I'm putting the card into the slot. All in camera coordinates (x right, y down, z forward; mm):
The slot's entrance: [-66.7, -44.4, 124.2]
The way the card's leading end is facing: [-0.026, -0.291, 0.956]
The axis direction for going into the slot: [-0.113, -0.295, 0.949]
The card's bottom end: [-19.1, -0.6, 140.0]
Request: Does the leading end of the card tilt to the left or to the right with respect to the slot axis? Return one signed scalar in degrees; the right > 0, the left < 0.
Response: 5
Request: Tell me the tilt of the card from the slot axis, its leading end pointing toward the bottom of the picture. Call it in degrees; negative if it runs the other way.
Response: 0
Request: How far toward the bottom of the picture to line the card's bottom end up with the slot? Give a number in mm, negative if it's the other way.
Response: -47
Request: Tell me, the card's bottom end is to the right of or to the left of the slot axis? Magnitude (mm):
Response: 48 mm right
